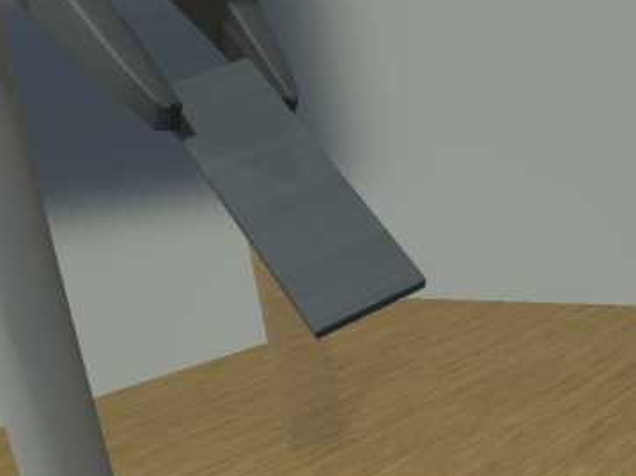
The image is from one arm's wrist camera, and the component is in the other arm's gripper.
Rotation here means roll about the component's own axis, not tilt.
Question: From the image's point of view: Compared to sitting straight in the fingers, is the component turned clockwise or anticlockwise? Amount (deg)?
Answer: 17 degrees anticlockwise
